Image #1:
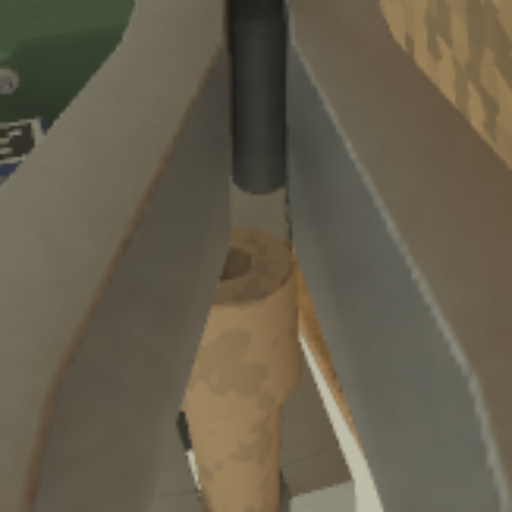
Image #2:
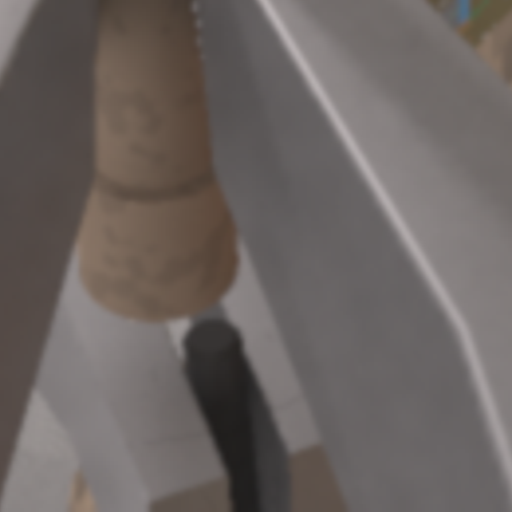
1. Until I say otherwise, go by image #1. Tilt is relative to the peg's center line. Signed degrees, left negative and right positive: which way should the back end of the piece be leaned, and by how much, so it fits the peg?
-3°
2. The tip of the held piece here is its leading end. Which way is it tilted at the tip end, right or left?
left
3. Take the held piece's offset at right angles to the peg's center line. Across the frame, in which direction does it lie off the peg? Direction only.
left
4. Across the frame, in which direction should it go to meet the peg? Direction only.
right
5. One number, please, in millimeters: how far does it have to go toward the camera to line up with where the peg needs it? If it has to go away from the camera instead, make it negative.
-1.1 mm
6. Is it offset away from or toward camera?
Toward
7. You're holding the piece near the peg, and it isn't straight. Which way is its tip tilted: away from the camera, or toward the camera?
toward
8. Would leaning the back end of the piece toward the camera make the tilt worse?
No
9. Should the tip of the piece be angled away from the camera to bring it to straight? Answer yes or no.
yes
